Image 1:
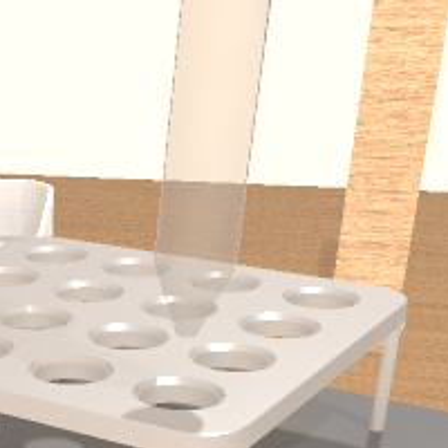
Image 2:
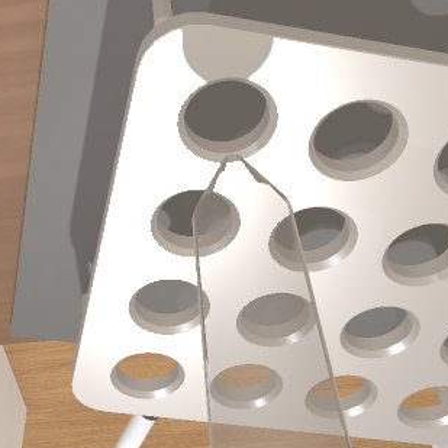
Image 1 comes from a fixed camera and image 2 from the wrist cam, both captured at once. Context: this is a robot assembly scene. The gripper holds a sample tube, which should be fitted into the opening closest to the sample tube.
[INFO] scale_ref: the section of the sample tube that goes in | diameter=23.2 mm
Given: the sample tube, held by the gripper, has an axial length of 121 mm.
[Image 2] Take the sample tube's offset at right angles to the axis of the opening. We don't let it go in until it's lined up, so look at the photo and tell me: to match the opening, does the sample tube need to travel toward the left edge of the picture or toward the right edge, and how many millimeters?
Toward the right edge, 0.9 mm
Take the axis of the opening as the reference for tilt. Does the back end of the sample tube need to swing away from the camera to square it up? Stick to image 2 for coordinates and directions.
No
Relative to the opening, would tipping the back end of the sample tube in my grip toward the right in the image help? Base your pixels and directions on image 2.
Yes
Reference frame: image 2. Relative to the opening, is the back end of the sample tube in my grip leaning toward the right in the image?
No
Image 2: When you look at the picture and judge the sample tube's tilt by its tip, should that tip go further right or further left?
The tip should go further left.
